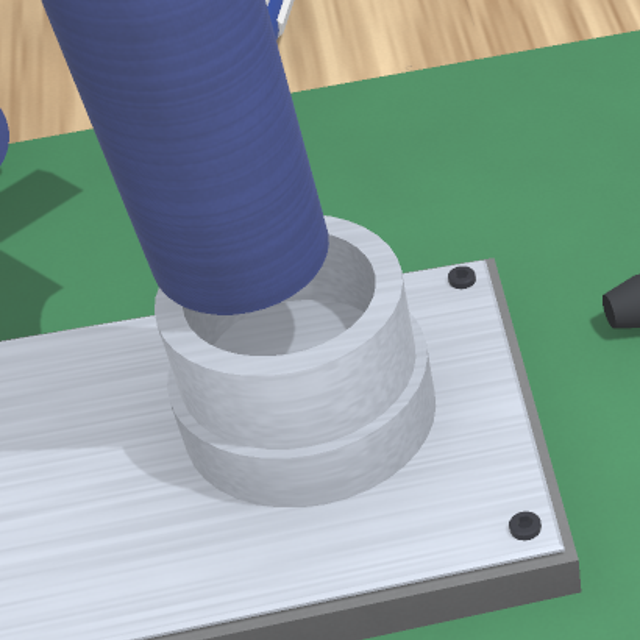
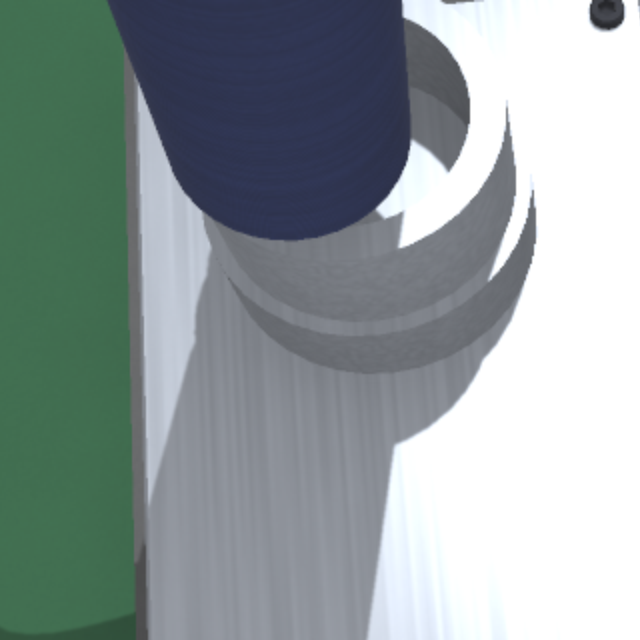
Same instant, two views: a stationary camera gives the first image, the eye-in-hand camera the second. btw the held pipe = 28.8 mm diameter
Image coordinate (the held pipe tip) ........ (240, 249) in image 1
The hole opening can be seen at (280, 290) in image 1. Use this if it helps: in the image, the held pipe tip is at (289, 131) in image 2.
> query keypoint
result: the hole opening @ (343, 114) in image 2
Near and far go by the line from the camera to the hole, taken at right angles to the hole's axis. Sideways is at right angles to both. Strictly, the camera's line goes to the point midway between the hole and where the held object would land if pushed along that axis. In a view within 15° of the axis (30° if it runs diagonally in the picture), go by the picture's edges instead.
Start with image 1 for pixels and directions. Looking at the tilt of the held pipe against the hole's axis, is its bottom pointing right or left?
Right

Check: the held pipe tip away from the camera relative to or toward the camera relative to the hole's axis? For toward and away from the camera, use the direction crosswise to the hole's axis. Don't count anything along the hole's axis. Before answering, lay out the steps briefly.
Image 1: bottom at (240, 249), hole at (280, 290)
Image 2: bottom at (289, 131), hole at (343, 114)
Let g be the gap along the axis, d the offset away from image 1's camera, and s the offset to the right in image 1
s ≈ -4.4 mm
In image 1 it looks 7.9 mm out along the axis: 0.76 g + 0.65 d + 0.01 s = 7.9
In image 2 it looks -6.7 mm across the axis (right is positive): -0.99 d + 0.12 s = -6.7
Solving: g = 5.1 mm, d = 6.2 mm
Answer: Away

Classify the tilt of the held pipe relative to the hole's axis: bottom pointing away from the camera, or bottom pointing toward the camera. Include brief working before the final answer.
Bottom at (240, 249)
30 mm back along its center line: (194, 111)
If it were straight, that would be at (199, 98)
The difference has a component of 10.7 px toward the camera
At about 3.79 px/mm, that's 10.7 / 3.79 = 2.8 mm
Its upper end leans asin(2.8 / 30) = 5° that way, so its bottom points away from the camera
Answer: Away

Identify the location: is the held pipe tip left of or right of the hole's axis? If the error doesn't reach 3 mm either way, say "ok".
Left
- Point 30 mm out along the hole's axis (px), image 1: (242, 143)
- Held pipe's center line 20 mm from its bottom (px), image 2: (267, 32)
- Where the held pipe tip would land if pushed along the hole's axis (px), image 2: (298, 153)
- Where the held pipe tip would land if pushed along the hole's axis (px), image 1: (247, 273)

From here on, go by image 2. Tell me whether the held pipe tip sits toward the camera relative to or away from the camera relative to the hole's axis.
Toward

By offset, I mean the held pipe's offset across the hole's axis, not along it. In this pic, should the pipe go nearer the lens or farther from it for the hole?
Farther
